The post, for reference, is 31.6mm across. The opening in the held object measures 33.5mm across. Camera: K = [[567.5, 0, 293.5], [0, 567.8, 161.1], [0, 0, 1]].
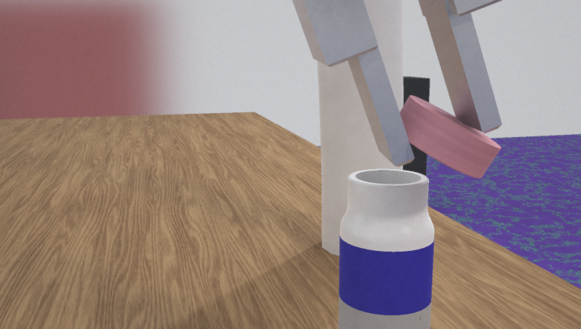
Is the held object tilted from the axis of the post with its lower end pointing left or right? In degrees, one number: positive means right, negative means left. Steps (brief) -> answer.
Lower end at (436, 150)
10 mm back along its center line: (451, 126)
If it were straight, that would be at (437, 123)
The difference has a component of 14.0 px right
At about 2.91 px/mm, that's 14.0 / 2.91 = 4.8 mm
Its rear end leans asin(4.8 / 10) = 29° that way, so its lower end points left
Answer: -29
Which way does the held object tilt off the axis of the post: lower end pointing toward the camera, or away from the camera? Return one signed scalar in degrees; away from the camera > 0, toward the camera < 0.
1
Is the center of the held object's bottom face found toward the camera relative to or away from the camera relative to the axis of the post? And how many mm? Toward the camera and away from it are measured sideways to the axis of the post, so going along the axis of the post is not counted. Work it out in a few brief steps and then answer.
Lower end at (436, 150), post at (388, 176)
Gap along the axis ≈ 13.7 mm
Pushed straight on, it lands at (434, 187)
Its miss has a component of 9.0 px toward the camera
Scale that way ≈ 0.58 px/mm
Offset = 9.0 / 0.58 = 15.5 mm
Answer: Toward, 15.5 mm
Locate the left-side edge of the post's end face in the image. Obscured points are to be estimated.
(349, 175)
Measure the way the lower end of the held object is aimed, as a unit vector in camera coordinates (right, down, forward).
[-0.47, 0.84, 0.28]
